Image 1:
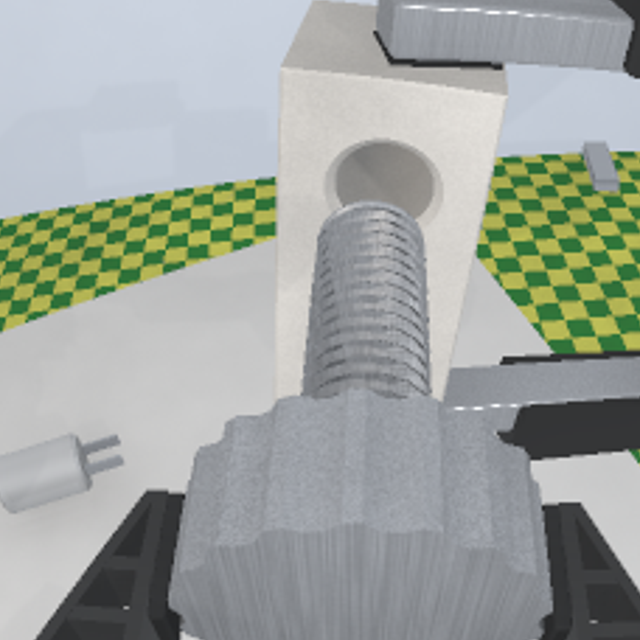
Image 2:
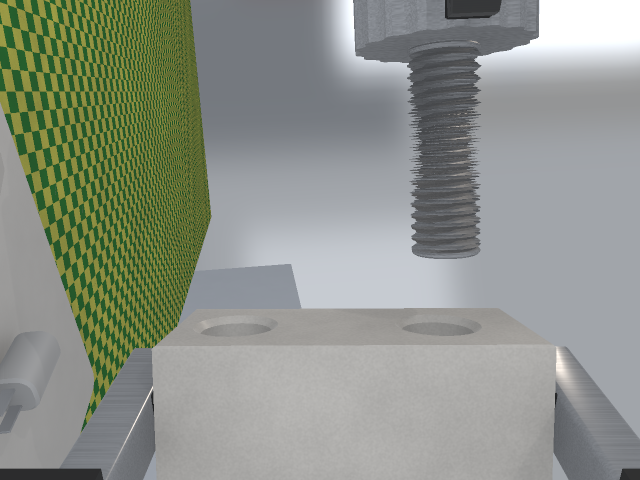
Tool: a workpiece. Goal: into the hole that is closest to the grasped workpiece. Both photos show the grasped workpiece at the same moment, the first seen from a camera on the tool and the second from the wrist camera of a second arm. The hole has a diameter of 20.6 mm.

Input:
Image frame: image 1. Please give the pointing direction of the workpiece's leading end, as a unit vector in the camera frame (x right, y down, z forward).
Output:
[0.02, -0.78, 0.62]
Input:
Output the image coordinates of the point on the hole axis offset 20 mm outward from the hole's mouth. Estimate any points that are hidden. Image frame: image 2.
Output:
[438, 256]
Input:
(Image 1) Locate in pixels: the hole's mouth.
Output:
[383, 191]
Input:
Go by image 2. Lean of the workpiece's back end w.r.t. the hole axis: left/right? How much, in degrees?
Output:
left, 1°
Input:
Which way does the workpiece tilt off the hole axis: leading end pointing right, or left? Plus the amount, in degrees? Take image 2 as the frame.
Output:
right, 1°
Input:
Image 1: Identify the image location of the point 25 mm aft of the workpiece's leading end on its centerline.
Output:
[368, 337]
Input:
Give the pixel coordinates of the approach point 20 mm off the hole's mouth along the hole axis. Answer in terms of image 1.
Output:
[374, 248]
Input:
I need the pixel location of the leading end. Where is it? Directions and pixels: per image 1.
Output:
[370, 241]
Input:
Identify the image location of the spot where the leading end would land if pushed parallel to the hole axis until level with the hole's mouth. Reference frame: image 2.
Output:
[444, 323]
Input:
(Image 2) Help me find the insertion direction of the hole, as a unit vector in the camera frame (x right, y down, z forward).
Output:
[0.01, 1.00, 0.09]
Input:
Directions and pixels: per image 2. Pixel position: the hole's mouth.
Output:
[437, 324]
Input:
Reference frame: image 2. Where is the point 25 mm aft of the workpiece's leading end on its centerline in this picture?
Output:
[444, 165]
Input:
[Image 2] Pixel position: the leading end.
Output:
[445, 252]
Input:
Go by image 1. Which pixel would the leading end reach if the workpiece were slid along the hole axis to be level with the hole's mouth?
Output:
[380, 181]
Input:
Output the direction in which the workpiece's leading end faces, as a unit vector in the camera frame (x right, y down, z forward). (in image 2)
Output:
[0.05, 0.98, 0.17]
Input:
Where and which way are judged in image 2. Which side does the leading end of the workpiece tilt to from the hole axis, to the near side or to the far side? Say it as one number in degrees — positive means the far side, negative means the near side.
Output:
+5
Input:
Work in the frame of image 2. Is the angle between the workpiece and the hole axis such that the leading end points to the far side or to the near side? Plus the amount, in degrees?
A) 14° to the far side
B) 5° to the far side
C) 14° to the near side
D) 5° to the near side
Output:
B
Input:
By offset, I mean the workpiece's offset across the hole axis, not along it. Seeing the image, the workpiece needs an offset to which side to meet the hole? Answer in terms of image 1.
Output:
The right
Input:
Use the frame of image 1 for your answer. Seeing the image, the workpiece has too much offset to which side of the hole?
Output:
The left
